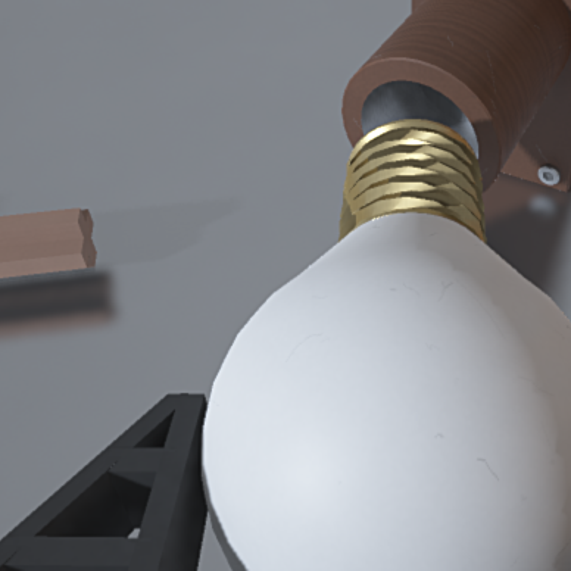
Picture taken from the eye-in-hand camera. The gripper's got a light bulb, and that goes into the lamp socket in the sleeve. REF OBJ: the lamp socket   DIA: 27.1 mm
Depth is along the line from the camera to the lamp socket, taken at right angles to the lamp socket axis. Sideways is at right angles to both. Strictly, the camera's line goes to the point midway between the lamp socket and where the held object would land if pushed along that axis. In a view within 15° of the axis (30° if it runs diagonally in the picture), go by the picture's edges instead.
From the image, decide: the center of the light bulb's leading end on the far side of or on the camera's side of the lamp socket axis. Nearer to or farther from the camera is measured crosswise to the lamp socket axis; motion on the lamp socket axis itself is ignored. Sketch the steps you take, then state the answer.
Leading end at x=413, y=169, lamp socket at x=418, y=136
Gap along the axis ≈ 15.2 mm
Pushed straight in, it lands at x=445, y=126
Its miss has a component of 24.8 px towards the camera
Scale that way ≈ 3.54 px/mm
Offset = 24.8 / 3.54 = 7.0 mm
Answer: camera's side

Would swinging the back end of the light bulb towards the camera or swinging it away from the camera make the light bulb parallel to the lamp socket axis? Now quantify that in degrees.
away, 12°

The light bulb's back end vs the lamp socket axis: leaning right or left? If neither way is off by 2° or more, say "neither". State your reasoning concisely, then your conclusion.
Leading end at x=413, y=169
50 mm back along its center line: x=410, y=389
If it were straight, that would be at x=271, y=363
The difference has a component of 124.2 px right
At about 6.72 px/mm, that's 124.2 / 6.72 = 18.5 mm
Its back end leans asin(18.5 / 50) = 22° that way, so its leading end points left
Answer: right

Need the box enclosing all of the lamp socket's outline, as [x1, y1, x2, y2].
[361, 80, 478, 188]

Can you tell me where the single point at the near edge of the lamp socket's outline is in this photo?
x=447, y=97
